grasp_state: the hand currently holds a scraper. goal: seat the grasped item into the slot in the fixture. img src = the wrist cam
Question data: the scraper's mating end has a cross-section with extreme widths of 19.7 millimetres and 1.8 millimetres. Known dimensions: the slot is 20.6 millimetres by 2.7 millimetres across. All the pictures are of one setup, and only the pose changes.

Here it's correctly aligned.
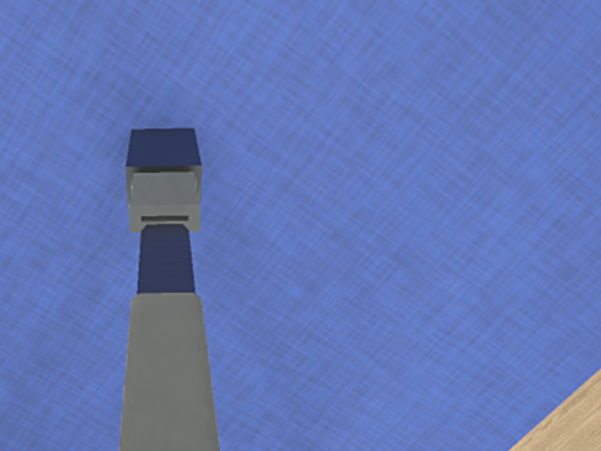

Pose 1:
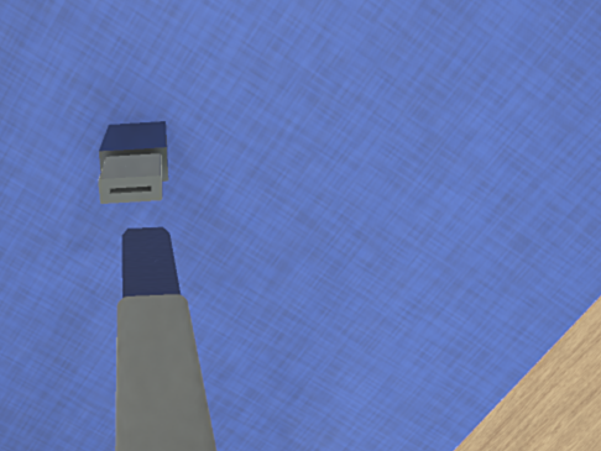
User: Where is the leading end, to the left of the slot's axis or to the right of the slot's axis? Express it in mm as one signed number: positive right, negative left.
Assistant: 8.6
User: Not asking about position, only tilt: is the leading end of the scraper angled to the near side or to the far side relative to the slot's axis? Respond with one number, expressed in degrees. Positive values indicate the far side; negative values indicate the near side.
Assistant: -2
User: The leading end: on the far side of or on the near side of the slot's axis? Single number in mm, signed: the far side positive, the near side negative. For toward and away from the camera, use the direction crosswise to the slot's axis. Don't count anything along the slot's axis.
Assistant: 1.8
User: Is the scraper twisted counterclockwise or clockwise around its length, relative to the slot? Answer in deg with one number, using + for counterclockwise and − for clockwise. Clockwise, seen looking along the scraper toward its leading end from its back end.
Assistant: -2
